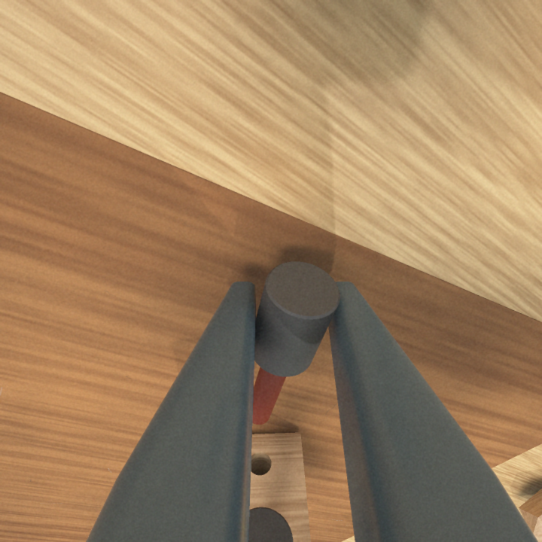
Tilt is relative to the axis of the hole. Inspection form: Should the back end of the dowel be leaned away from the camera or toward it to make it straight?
The back end should be leaned 2.8° away from the camera.
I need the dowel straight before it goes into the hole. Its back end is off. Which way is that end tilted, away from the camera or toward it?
Toward the camera.
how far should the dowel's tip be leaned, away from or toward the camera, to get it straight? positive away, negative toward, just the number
-2.8°
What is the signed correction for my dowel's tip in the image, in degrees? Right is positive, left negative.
10.3°
